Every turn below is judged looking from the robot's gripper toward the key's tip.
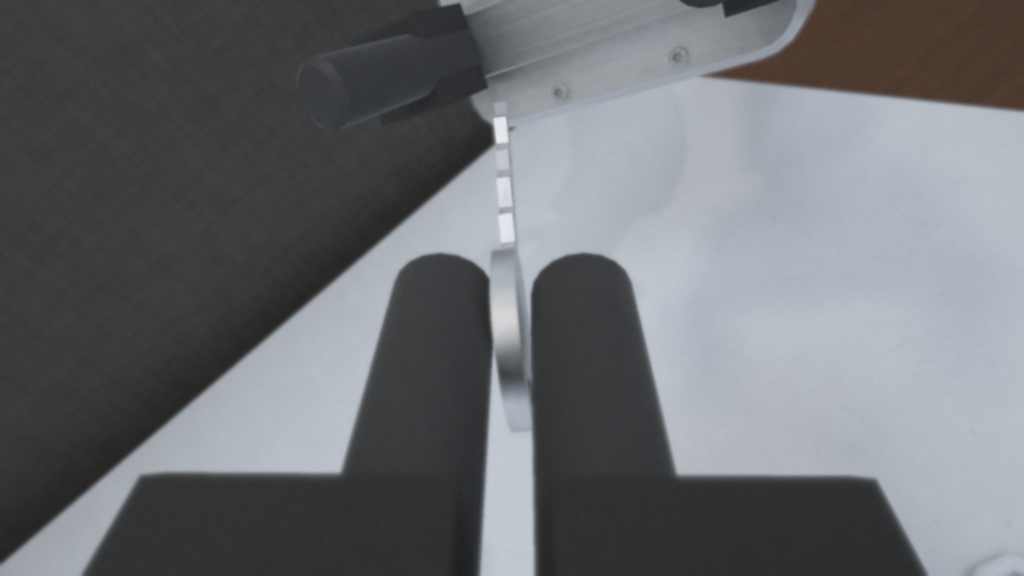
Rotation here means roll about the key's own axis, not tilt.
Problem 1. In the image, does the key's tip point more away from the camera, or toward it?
Away
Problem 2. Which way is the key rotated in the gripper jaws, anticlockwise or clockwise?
Anticlockwise
